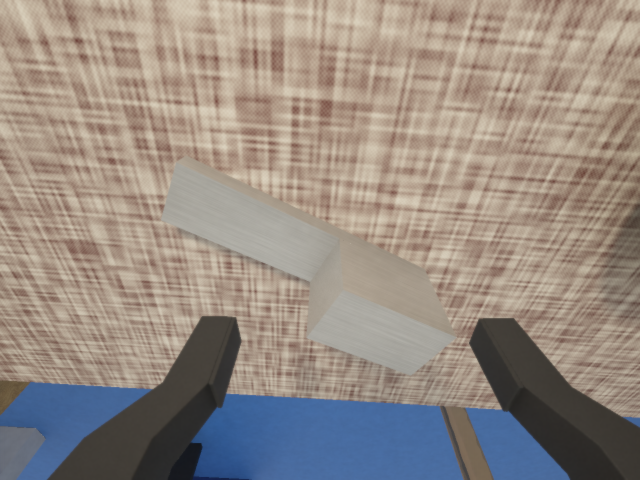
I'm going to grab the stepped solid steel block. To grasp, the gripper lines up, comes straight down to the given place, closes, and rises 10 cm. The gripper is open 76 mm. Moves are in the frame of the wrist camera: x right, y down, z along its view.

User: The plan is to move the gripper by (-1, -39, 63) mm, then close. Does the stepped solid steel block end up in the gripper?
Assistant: No.

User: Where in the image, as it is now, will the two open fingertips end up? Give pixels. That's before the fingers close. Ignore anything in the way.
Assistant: (269, 222) and (409, 222)

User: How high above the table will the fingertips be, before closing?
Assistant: 19 mm
